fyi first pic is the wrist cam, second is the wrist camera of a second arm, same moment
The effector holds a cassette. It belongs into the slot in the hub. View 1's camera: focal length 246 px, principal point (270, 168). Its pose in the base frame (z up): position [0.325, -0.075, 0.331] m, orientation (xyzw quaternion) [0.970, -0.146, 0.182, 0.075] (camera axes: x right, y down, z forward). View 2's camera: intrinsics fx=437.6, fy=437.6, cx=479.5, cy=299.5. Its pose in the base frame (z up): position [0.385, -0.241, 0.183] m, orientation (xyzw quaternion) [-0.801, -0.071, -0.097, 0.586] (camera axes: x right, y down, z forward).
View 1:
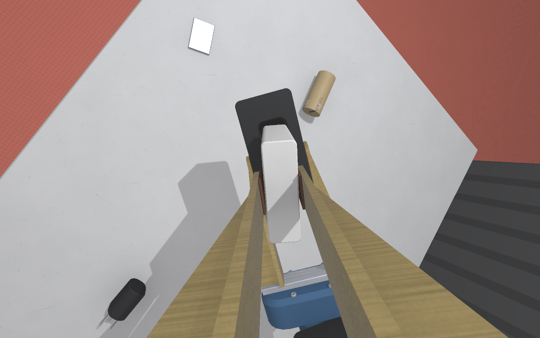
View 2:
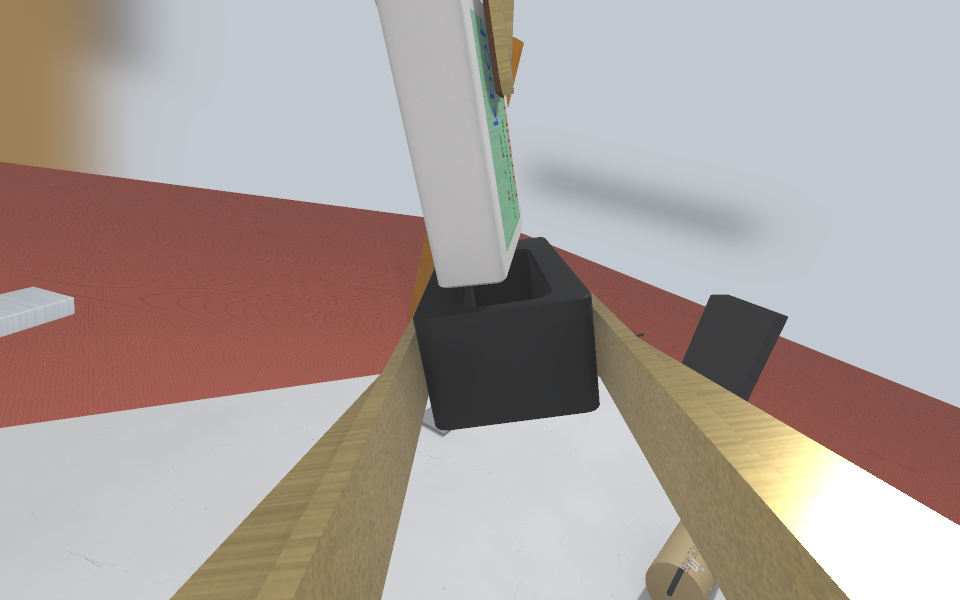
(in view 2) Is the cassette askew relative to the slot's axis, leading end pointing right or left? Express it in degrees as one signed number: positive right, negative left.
1.2
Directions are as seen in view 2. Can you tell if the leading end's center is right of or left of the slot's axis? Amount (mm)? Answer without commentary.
left, 3.1 mm
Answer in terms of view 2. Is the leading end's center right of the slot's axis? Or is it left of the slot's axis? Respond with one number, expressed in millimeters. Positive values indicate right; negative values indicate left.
-3.1
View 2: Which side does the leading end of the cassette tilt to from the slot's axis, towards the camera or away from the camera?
away
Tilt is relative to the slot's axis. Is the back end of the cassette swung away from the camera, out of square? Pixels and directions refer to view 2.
No
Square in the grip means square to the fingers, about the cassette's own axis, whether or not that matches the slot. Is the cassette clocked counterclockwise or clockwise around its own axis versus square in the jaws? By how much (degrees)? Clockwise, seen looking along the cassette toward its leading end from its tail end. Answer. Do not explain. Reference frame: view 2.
clockwise, 4.2 degrees
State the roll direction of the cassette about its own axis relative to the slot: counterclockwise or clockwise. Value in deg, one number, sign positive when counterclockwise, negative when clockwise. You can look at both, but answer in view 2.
-10.6
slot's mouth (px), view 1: (280, 158)
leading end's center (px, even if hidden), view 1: (277, 162)
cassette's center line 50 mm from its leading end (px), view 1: (280, 185)
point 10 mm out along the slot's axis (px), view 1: (280, 160)
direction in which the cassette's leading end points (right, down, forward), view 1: [-0.01, -0.29, 0.96]
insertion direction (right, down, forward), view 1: [-0.01, -0.20, 0.98]
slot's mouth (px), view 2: (501, 271)
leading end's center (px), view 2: (488, 251)
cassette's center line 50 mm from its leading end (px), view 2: (457, 70)
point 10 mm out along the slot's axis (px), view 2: (496, 240)
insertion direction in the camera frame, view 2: [0.15, 0.94, 0.30]
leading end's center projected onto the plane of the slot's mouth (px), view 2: (491, 274)
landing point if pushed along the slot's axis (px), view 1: (276, 160)
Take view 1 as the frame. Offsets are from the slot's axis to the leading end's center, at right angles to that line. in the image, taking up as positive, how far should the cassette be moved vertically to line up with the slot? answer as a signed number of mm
+1.9 mm
